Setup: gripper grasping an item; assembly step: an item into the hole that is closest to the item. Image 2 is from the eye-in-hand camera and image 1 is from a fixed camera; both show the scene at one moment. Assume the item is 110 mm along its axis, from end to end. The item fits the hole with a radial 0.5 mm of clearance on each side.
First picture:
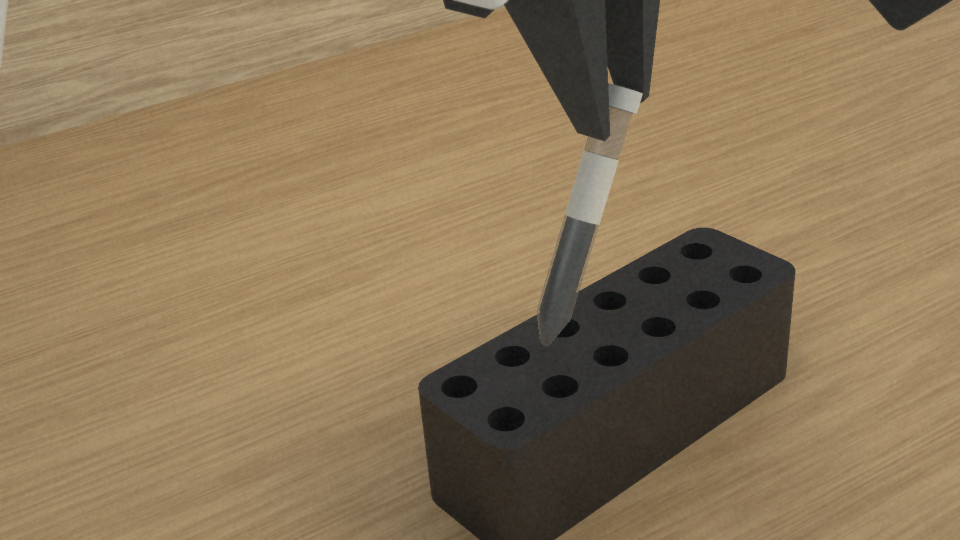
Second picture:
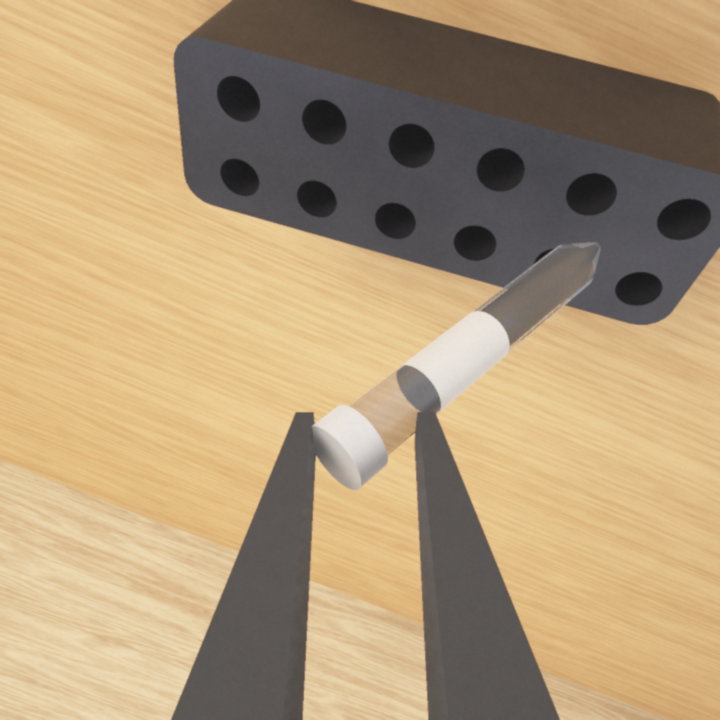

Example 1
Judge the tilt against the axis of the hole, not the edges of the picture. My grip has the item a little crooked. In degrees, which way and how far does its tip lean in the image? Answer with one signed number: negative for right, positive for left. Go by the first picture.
19°
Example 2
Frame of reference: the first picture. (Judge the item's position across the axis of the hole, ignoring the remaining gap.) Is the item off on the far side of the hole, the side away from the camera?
Yes
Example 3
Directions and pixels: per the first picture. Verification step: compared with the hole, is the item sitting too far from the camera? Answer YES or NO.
YES
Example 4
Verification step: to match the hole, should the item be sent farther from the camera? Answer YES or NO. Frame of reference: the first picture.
NO
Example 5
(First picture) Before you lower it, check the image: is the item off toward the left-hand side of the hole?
Yes
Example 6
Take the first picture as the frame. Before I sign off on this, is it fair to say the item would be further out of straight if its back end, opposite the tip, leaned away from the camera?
Yes
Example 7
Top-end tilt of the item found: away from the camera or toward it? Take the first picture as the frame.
The top end is tilted 25° away from the camera.
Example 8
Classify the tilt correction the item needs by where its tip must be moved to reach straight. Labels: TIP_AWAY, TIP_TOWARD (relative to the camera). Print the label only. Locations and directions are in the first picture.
TIP_AWAY
